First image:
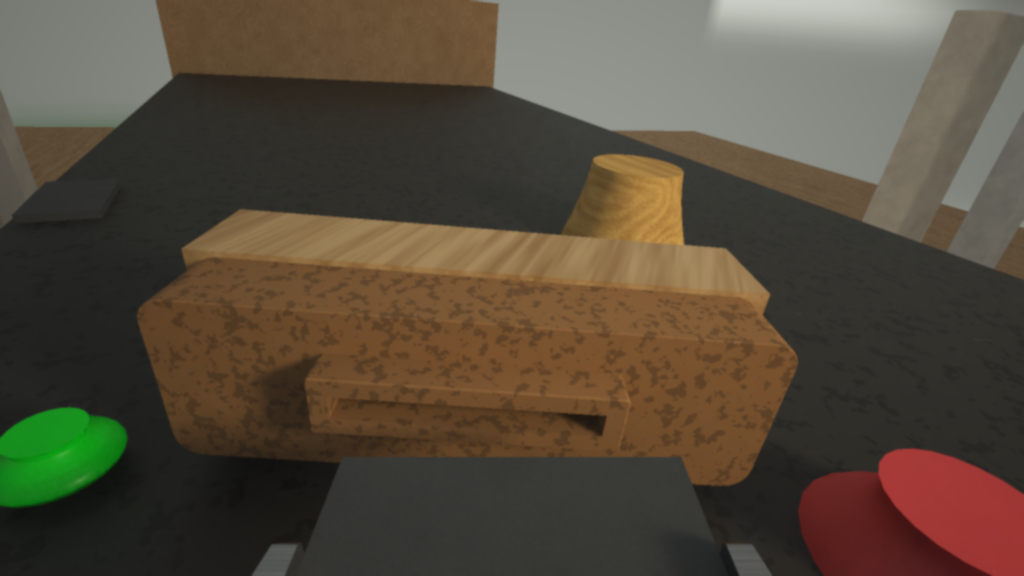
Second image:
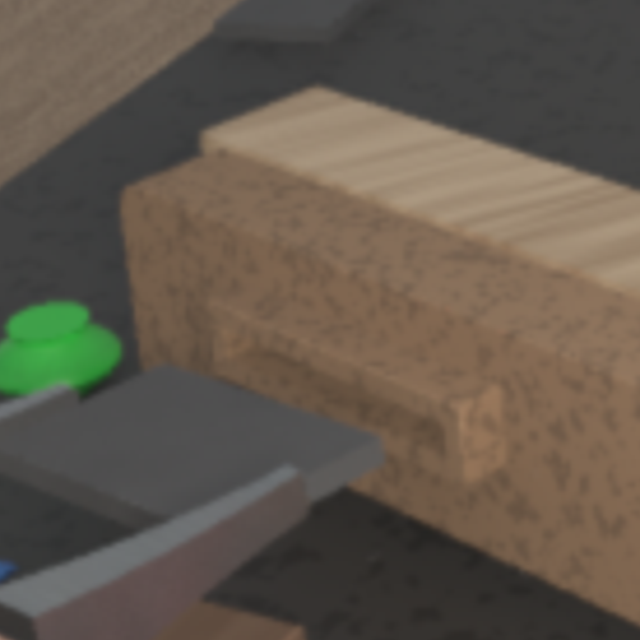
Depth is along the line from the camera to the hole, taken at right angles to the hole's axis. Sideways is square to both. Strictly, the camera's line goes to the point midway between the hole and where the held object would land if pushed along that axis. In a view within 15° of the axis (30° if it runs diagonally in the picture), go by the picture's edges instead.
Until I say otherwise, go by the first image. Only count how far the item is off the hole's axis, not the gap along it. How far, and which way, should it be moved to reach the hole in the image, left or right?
10.5 mm left
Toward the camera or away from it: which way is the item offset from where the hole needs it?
Toward
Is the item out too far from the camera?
No
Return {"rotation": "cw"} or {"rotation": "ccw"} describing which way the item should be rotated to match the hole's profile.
{"rotation": "cw"}
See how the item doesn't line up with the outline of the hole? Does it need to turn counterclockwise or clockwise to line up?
clockwise
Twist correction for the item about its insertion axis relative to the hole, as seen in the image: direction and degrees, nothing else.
clockwise 5°
